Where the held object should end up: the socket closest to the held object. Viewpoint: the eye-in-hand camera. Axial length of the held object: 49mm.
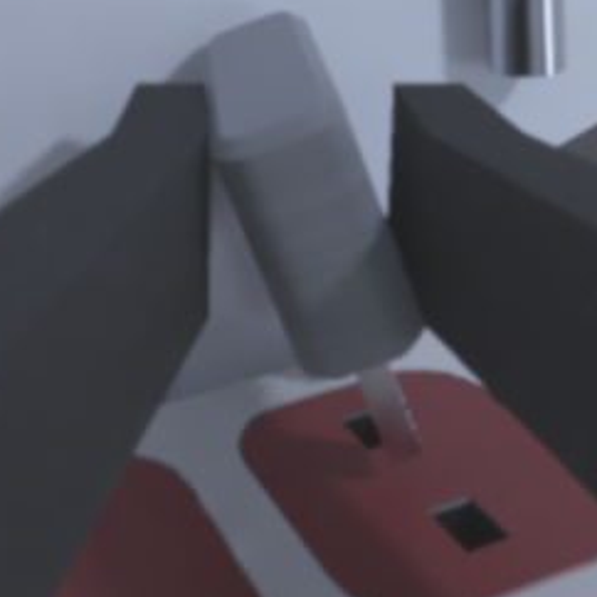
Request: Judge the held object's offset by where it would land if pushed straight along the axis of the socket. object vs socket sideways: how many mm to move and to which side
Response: 3 mm, right
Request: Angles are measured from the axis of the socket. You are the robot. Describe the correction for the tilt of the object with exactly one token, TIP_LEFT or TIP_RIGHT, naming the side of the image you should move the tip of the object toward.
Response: TIP_LEFT
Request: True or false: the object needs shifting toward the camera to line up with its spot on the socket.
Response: True
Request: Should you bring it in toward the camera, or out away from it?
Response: In toward the camera
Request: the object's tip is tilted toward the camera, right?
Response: no
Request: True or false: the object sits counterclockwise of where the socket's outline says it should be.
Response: False.
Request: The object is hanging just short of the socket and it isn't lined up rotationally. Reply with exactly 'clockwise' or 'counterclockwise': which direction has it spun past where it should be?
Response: clockwise
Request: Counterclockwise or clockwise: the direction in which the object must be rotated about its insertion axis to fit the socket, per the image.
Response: counterclockwise
